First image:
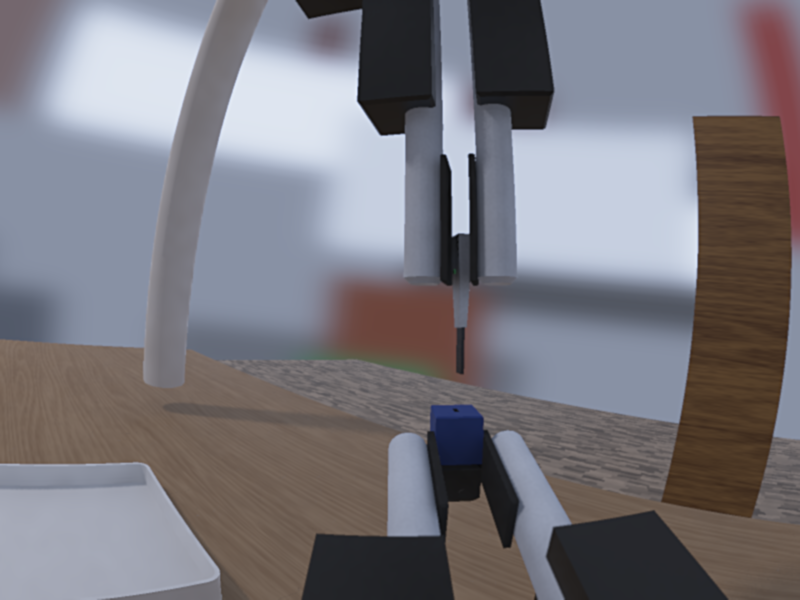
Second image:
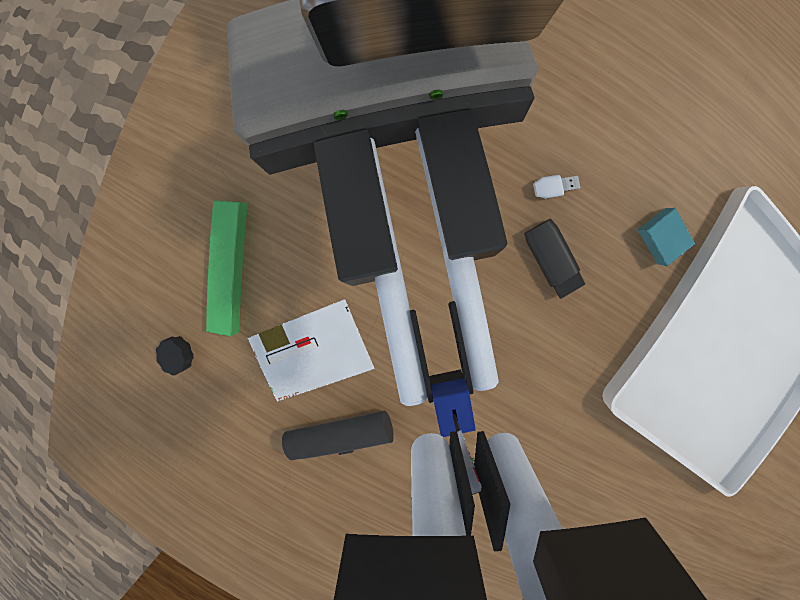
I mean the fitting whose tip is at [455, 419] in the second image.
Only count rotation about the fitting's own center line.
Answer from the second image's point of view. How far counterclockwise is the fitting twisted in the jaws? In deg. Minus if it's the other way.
23
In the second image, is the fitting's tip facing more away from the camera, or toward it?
away
